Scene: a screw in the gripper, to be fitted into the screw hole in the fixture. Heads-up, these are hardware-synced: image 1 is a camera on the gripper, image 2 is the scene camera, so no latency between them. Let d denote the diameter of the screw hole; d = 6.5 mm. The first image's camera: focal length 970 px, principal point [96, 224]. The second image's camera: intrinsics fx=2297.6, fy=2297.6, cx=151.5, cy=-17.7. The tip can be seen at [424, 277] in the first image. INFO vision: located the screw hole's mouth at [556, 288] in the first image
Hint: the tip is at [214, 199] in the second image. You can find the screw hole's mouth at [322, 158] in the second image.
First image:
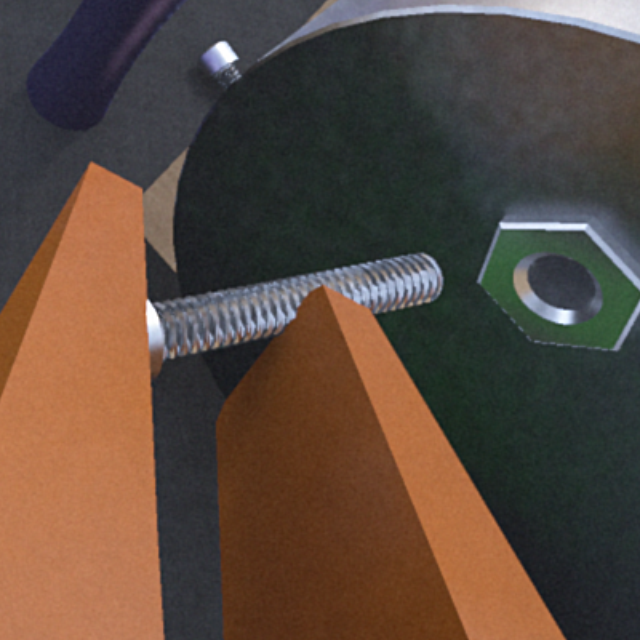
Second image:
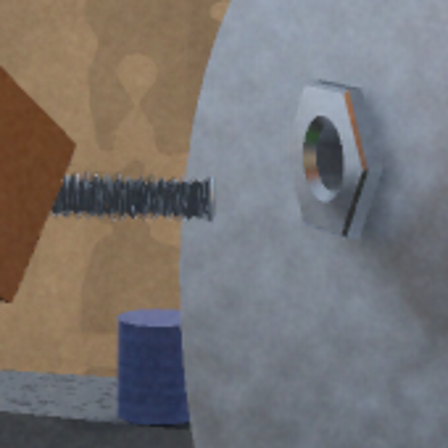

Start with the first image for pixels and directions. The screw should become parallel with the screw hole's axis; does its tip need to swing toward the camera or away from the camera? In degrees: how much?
toward, 10°

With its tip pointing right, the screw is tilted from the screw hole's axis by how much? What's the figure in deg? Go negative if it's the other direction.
25

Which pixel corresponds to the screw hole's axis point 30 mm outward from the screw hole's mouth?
[412, 495]

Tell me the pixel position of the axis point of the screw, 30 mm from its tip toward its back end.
[169, 330]

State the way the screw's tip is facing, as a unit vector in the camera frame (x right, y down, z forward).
[0.87, -0.12, 0.48]

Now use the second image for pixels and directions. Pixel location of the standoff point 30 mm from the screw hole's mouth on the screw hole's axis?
[34, 175]

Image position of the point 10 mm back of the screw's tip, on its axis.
[114, 196]

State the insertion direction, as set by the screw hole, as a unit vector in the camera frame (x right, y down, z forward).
[0.91, -0.02, 0.41]

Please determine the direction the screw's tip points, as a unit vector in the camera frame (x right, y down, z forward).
[1.00, 0.03, -0.04]

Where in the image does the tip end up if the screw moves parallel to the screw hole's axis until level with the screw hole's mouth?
[279, 195]

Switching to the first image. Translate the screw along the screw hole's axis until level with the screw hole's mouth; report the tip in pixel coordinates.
[456, 238]

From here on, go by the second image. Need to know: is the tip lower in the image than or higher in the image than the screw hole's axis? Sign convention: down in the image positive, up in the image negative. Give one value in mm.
3.4
